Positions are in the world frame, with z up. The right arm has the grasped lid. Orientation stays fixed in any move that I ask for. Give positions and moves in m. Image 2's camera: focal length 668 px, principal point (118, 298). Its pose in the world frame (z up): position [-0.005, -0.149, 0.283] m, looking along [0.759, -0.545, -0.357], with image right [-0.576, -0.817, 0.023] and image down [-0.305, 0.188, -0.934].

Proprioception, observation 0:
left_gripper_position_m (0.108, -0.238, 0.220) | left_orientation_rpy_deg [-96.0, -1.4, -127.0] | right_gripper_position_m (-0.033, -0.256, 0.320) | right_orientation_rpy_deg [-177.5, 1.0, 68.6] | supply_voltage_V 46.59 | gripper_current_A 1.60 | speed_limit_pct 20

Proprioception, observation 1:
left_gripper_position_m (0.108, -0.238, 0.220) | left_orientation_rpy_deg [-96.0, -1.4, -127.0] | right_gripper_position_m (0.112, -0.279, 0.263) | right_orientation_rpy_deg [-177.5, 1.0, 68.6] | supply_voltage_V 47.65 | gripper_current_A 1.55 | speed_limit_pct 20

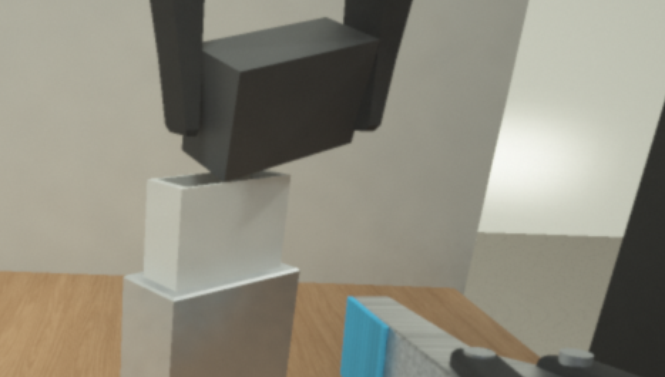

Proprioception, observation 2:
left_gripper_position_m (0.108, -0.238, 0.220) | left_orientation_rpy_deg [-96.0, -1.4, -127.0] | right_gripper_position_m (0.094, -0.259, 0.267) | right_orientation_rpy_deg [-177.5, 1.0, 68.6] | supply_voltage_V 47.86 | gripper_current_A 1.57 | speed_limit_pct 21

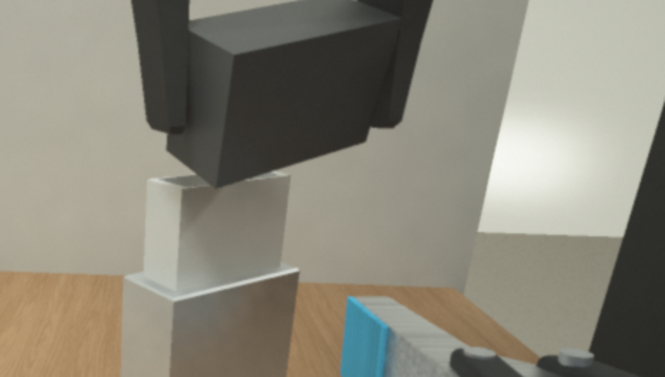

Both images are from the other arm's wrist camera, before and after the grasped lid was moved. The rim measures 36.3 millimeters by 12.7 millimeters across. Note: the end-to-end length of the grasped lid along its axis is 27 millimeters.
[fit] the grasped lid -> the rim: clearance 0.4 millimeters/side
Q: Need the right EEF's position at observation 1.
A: (0.112, -0.279, 0.263)

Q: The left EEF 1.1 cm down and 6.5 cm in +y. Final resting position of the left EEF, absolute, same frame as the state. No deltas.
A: (0.108, -0.173, 0.209)
